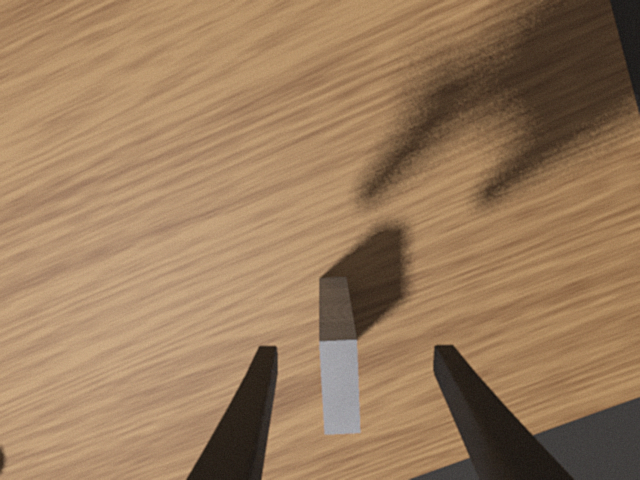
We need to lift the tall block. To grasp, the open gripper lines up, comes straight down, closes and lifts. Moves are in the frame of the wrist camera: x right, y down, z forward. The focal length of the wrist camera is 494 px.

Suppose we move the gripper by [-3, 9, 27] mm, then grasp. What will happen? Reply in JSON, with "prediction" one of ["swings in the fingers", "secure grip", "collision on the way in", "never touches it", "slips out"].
{"prediction": "secure grip"}

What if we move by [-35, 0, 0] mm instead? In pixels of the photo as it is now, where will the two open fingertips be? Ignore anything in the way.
[153, 358] and [308, 357]

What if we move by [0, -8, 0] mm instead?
[277, 330] and [433, 330]
